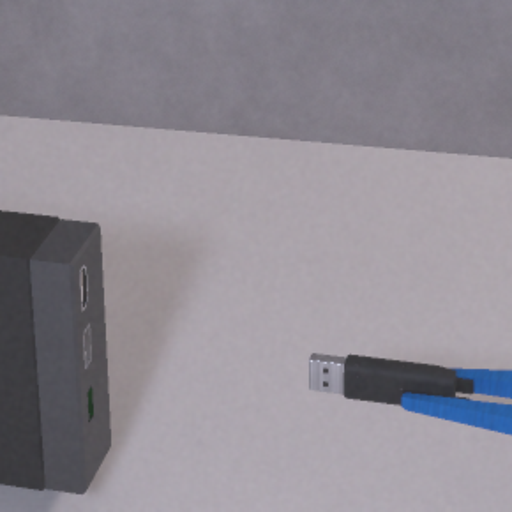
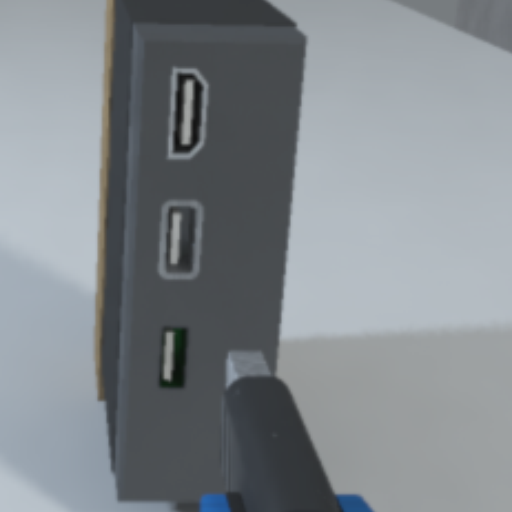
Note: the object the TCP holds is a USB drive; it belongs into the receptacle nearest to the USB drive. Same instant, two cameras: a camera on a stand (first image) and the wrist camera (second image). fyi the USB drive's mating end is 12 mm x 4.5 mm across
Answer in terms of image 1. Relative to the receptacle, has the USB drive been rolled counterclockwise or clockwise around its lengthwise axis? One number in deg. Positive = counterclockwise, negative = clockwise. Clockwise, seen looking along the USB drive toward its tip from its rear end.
+2
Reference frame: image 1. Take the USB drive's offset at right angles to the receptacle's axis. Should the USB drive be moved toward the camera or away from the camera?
toward the camera
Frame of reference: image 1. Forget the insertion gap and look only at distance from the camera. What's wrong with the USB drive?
Too far from the camera.
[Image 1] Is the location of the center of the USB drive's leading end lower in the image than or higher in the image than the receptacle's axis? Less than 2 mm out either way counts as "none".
none
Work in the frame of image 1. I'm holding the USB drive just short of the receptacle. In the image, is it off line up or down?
up
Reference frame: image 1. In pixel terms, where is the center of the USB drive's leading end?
(310, 371)
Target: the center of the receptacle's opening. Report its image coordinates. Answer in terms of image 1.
(87, 346)
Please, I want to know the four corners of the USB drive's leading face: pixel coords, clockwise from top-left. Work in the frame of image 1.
(311, 352), (311, 382), (308, 390), (308, 360)
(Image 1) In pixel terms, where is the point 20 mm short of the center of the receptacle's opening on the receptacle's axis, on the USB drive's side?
(143, 353)
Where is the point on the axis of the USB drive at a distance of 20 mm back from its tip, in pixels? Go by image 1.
(370, 379)
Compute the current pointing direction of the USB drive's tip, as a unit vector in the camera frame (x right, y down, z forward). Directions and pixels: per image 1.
[-0.97, -0.09, 0.24]
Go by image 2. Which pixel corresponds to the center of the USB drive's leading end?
(242, 392)
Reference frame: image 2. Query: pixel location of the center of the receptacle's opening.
(180, 240)
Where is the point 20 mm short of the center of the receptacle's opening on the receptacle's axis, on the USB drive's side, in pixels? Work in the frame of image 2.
(190, 271)
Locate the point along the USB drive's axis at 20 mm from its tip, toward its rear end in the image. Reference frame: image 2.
(263, 454)
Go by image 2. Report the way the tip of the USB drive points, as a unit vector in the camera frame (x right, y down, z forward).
[0.00, -0.40, 0.92]
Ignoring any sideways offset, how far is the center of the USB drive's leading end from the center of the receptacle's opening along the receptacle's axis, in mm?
77.4 mm
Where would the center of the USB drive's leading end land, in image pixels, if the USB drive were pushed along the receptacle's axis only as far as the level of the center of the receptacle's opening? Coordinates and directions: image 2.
(189, 238)
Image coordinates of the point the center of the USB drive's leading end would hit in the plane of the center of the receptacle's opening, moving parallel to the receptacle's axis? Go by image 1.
(88, 342)
